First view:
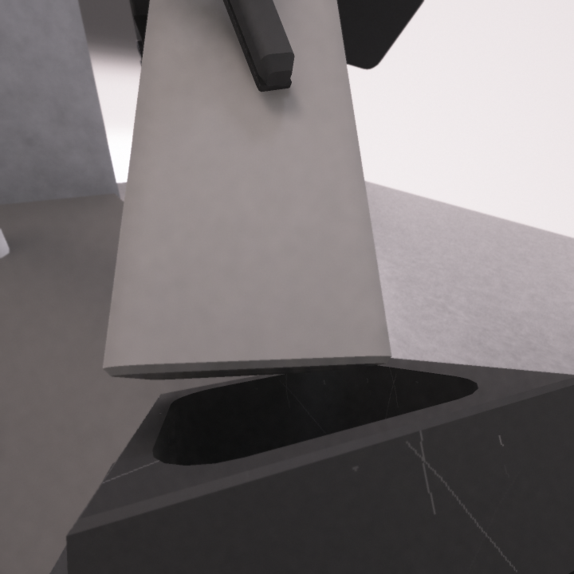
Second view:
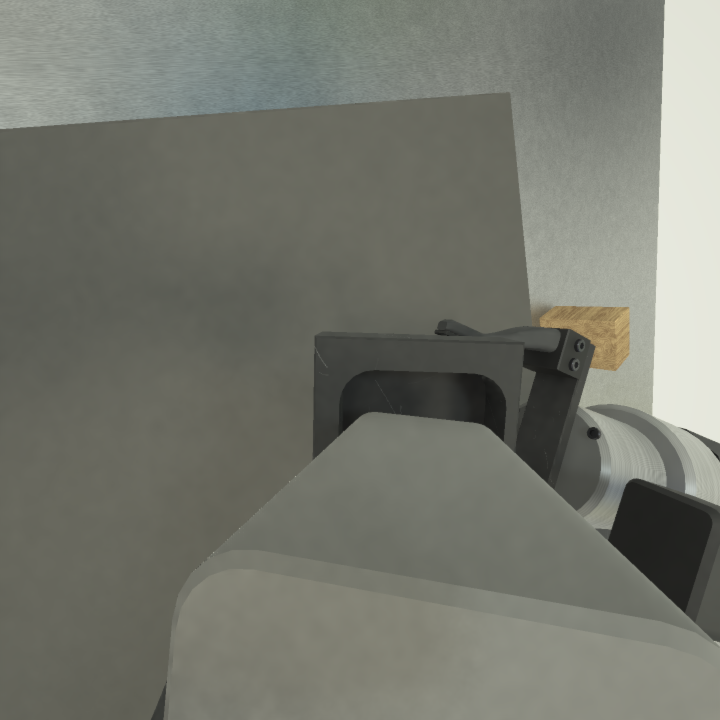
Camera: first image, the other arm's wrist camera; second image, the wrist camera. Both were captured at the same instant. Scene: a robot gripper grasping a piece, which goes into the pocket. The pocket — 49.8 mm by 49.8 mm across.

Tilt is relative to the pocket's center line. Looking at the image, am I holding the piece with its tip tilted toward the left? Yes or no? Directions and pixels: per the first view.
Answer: Yes
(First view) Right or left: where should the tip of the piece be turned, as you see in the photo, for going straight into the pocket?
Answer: right
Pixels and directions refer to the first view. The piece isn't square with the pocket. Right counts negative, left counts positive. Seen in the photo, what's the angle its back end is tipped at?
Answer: -6°
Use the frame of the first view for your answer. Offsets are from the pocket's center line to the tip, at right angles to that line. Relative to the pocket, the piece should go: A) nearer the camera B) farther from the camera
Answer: B
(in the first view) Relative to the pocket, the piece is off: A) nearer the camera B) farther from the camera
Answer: A
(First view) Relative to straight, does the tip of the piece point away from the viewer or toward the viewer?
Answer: toward
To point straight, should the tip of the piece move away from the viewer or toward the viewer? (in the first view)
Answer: away
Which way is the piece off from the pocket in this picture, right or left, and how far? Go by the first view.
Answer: Left, 8.9 mm
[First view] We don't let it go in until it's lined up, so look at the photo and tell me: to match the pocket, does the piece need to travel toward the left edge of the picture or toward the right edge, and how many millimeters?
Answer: Toward the right edge, 8.9 mm
